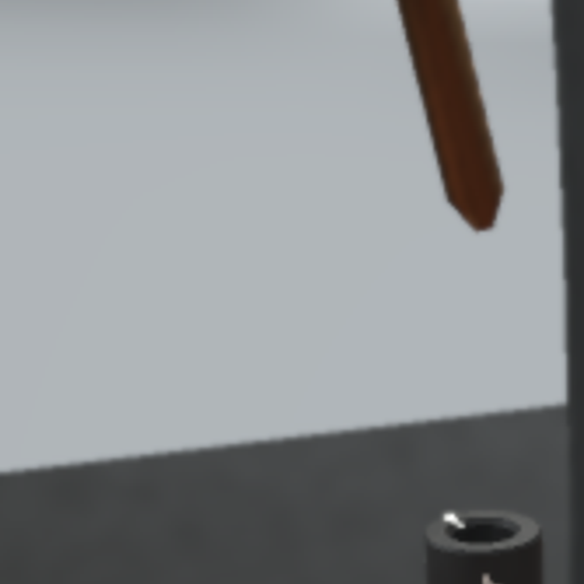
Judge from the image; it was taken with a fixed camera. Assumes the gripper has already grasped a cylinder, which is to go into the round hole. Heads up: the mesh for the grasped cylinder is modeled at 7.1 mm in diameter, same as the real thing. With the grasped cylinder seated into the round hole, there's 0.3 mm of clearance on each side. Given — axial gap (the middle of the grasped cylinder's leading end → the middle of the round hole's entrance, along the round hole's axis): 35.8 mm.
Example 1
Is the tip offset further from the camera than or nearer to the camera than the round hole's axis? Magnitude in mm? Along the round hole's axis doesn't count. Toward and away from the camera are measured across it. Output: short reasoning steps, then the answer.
Tip at (484, 229), round hole at (482, 530)
Gap along the axis ≈ 35.8 mm
Pushed straight in, it lands at (495, 507)
Its miss has a component of 21.8 px further from the camera
Scale that way ≈ 2.81 px/mm
Offset = 21.8 / 2.81 = 7.8 mm
So: 7.8 mm further
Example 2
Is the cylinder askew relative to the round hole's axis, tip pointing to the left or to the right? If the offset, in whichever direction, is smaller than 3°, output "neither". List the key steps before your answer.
Tip at (484, 229)
20 mm back along its center line: (443, 62)
If it were straight, that would be at (477, 60)
The difference has a component of 34.5 px to the left
At about 8.65 px/mm, that's 34.5 / 8.65 = 4.0 mm
Its tail end leans asin(4.0 / 20) = 12° that way, so its tip points to the right
So: right
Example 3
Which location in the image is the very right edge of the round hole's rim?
(514, 529)
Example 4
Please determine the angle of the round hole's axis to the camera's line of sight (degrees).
69
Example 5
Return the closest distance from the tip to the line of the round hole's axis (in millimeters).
8.0
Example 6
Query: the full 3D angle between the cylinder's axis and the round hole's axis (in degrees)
12
